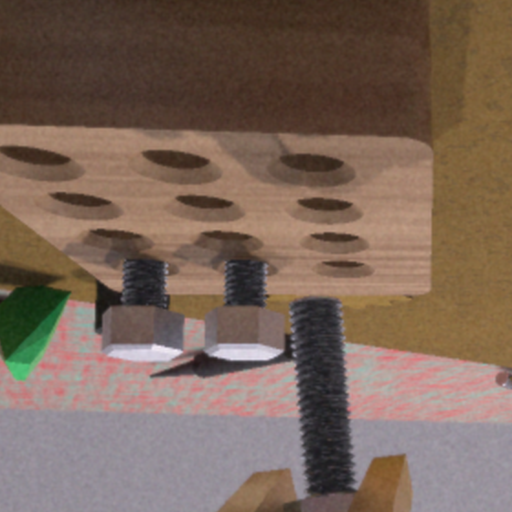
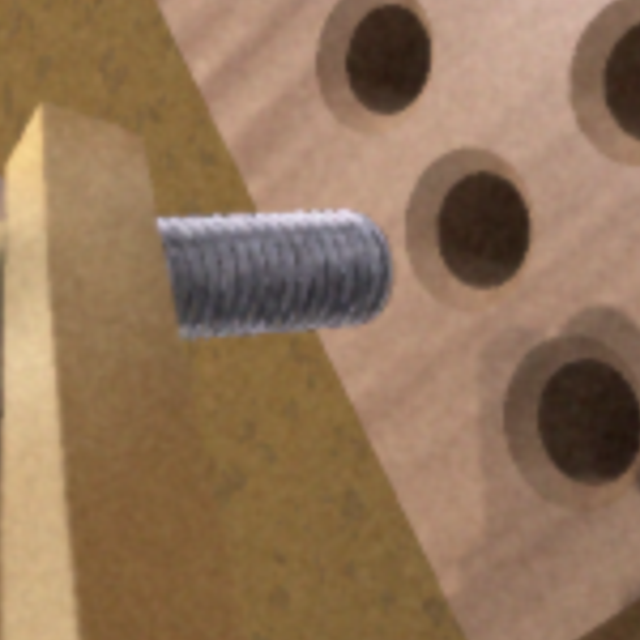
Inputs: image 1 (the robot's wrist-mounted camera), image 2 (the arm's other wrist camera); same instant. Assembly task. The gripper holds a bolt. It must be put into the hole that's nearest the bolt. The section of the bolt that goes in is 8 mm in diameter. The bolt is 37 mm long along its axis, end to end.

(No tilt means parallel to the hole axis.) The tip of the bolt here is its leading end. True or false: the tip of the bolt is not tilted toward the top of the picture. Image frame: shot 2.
False

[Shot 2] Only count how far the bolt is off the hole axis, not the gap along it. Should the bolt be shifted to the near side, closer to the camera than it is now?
No

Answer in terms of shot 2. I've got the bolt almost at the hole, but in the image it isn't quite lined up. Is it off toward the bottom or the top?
bottom

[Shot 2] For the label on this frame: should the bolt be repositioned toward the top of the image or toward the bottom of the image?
Top

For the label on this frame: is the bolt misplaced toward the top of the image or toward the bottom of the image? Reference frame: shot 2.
Bottom

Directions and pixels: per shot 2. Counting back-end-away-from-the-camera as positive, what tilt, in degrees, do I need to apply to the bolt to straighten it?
-3 degrees

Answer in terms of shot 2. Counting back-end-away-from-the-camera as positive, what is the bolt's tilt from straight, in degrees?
3 degrees
